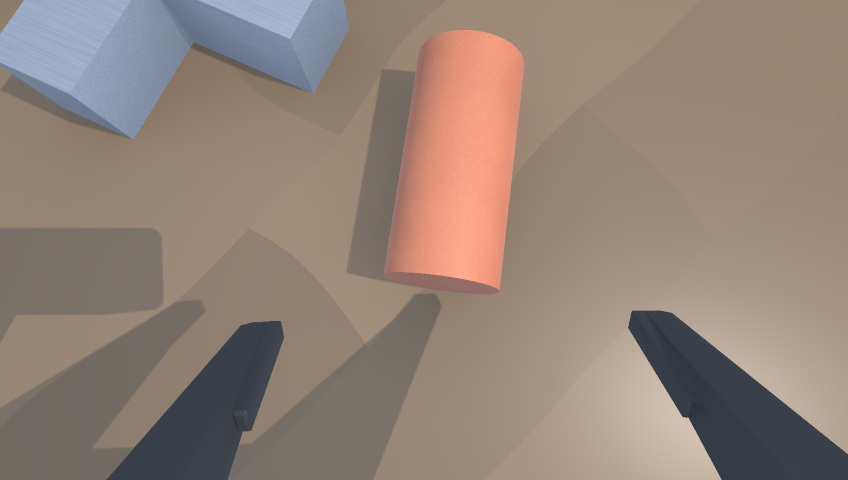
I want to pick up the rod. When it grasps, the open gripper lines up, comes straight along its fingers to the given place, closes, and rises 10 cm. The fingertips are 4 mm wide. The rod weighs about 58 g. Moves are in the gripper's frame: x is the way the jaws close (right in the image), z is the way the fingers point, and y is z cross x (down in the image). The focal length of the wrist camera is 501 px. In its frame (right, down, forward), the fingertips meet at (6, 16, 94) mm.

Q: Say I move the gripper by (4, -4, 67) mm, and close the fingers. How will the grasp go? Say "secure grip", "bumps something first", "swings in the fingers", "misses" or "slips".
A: secure grip
